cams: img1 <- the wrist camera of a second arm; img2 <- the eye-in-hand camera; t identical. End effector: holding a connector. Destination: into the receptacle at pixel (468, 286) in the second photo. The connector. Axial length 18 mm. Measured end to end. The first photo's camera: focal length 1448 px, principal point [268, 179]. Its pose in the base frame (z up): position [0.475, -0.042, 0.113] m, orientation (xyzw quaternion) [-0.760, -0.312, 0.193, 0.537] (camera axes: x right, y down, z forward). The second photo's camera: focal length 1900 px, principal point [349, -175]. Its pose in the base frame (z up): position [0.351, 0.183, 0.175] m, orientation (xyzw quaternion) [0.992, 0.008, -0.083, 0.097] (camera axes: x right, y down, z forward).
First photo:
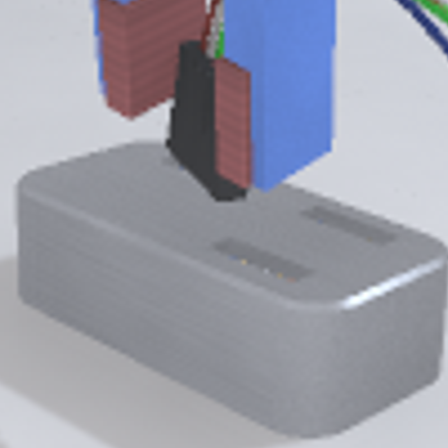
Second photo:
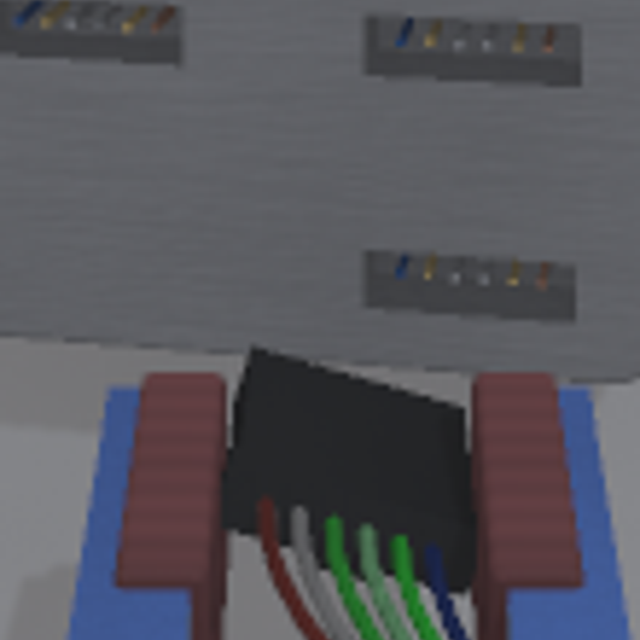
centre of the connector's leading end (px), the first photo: [204, 174]
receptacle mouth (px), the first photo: [261, 259]
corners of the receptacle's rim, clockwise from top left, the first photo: [207, 246], [231, 237], [317, 272], [293, 282]
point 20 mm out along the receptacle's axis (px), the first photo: [266, 138]
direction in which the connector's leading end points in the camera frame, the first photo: [-0.16, 0.88, 0.45]
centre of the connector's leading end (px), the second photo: [349, 401]
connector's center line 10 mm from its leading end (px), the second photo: [349, 467]
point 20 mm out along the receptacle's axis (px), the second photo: [440, 398]
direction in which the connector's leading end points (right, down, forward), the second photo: [0.00, -0.20, 0.98]
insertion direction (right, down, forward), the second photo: [0.17, -0.19, 0.97]
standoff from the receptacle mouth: 13 mm
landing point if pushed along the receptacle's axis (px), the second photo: [374, 329]
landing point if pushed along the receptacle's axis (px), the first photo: [202, 251]

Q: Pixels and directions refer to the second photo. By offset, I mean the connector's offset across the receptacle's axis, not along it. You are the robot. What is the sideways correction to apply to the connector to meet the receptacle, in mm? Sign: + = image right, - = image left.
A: +7 mm

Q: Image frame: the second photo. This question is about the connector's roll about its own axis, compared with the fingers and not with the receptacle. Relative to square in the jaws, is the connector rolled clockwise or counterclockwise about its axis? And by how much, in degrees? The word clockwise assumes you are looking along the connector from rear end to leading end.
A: 17° clockwise

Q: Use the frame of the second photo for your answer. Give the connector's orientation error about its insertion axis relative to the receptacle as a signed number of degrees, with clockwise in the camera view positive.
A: 17°

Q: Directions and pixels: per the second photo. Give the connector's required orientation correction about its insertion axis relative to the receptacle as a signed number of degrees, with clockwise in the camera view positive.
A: -17°

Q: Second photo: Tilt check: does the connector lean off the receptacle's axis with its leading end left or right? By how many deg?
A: 9° left

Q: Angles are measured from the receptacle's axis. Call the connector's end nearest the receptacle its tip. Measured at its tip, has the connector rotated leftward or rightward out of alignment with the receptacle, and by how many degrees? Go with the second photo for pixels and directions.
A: Leftward, 9°

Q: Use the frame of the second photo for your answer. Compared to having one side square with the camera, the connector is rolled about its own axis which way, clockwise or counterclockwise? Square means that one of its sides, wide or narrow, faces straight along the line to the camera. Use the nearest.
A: clockwise

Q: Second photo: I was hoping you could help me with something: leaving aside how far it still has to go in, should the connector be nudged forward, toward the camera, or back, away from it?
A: forward

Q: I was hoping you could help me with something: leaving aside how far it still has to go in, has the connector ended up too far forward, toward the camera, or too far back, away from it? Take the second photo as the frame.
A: back

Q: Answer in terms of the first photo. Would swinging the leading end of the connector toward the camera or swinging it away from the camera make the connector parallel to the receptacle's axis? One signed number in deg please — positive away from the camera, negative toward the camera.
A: -7

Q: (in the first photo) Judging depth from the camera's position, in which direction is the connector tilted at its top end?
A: Toward the camera's position
